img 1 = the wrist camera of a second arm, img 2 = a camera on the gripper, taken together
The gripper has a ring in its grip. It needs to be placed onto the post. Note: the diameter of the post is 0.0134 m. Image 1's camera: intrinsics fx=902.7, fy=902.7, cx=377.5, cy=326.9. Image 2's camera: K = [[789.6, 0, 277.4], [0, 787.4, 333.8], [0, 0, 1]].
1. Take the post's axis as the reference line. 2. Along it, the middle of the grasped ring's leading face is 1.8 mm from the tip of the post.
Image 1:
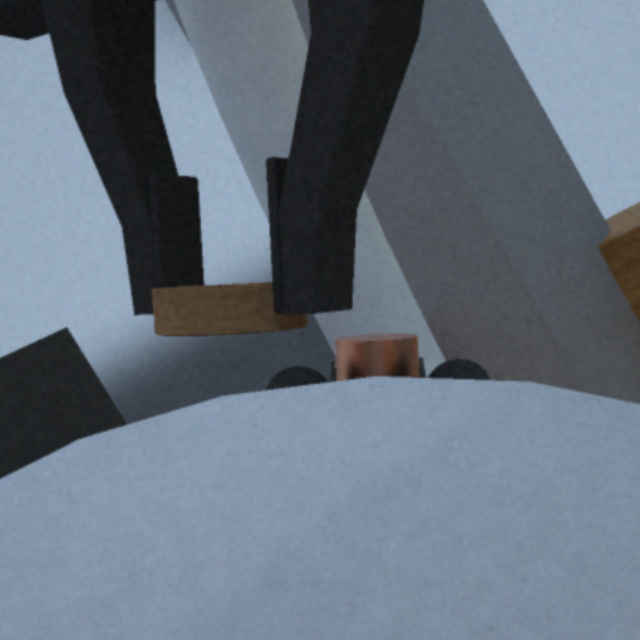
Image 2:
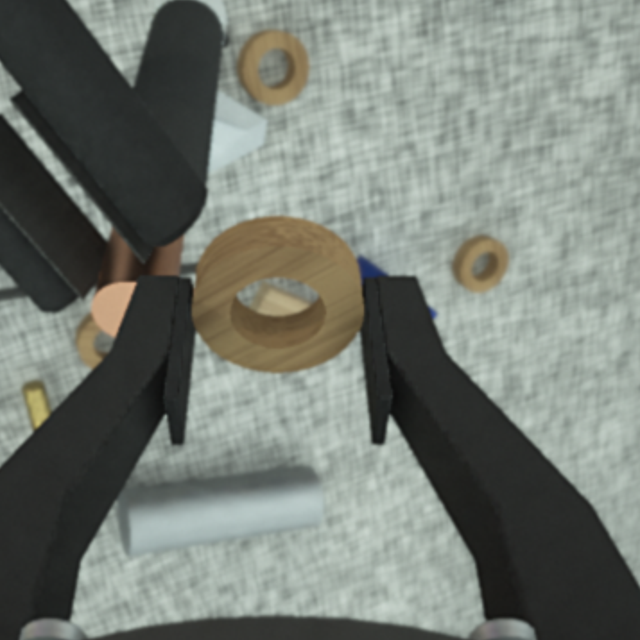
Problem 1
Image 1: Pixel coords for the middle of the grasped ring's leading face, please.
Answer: (232,329)
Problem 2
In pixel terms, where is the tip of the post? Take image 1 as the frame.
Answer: (376,337)
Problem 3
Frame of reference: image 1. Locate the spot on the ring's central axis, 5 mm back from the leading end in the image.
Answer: (230,300)
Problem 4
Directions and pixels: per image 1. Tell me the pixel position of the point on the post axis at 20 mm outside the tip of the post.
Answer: (370,211)
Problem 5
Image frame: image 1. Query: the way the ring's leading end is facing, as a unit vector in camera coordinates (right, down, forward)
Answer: [0.05, 1.00, 0.07]
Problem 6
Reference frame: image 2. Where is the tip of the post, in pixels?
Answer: (132,313)
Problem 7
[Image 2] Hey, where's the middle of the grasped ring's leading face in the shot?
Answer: (277,281)
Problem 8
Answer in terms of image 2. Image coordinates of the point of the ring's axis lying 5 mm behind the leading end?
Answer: (277,303)
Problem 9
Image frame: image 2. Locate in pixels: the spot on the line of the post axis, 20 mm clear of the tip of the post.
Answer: (114,405)
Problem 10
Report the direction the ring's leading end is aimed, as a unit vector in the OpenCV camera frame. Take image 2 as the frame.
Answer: [0.00, -0.70, 0.72]
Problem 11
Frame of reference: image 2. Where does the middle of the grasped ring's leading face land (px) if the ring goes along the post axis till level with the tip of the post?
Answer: (277,274)
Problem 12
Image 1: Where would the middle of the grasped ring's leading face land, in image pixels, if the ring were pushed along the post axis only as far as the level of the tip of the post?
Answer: (233,340)
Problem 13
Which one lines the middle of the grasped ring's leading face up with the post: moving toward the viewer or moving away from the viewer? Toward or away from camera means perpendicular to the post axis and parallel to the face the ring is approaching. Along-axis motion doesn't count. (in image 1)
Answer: Toward
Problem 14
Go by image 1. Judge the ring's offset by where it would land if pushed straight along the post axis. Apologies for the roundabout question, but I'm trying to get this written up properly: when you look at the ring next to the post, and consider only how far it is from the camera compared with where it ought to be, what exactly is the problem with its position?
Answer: It's too far from the camera
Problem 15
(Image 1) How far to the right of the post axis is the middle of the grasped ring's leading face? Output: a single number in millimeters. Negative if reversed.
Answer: -23
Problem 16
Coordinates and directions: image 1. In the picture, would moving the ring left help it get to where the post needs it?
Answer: No
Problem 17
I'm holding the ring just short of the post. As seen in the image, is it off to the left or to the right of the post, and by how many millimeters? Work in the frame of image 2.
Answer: To the right, 22 mm
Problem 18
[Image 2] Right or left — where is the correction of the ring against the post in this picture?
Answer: Left
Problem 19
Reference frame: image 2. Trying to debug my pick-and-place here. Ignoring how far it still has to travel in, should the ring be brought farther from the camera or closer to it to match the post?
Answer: Farther
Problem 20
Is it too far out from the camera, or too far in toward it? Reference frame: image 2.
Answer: Too far in toward the camera, 12 mm.
